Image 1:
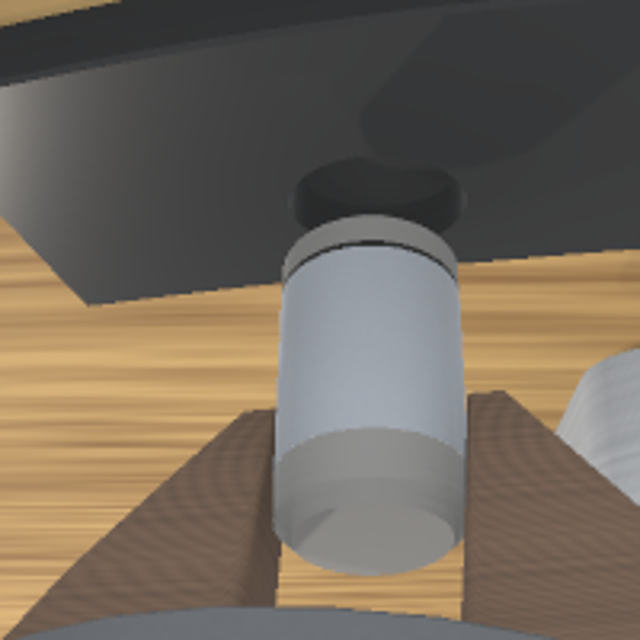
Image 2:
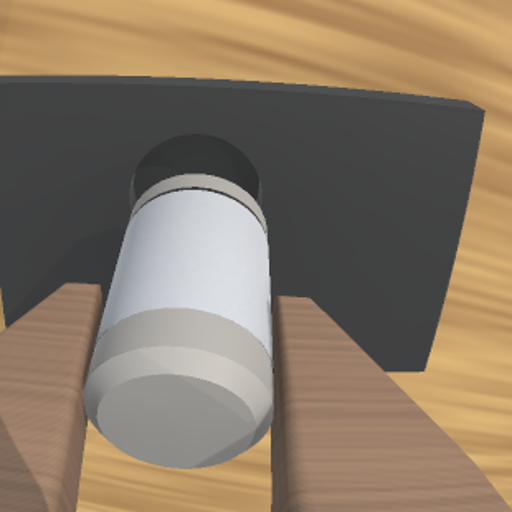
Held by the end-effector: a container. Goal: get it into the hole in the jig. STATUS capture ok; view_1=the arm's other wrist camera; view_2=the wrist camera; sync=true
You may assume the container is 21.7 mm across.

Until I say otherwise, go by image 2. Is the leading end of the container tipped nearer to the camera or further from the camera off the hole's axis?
Nearer
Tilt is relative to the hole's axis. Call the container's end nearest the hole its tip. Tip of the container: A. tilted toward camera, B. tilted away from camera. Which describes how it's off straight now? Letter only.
A
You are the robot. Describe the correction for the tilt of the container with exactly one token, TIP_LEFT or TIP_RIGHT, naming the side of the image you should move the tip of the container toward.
TIP_LEFT
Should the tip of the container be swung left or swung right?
It should be swung left.
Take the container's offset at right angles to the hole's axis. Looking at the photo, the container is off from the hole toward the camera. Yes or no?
No
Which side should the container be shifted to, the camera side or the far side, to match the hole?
The camera side, 1.4 mm.
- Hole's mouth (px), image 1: (377, 204)
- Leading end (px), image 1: (370, 261)
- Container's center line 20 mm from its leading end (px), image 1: (371, 395)
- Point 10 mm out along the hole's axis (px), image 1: (377, 271)
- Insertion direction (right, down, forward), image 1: [-0.04, -0.95, 0.32]
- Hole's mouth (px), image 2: (195, 198)
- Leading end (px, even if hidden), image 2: (198, 227)
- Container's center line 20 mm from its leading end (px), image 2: (188, 312)
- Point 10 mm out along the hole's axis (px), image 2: (194, 221)
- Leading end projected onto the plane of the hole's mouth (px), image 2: (199, 205)
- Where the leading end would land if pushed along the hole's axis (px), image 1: (370, 199)
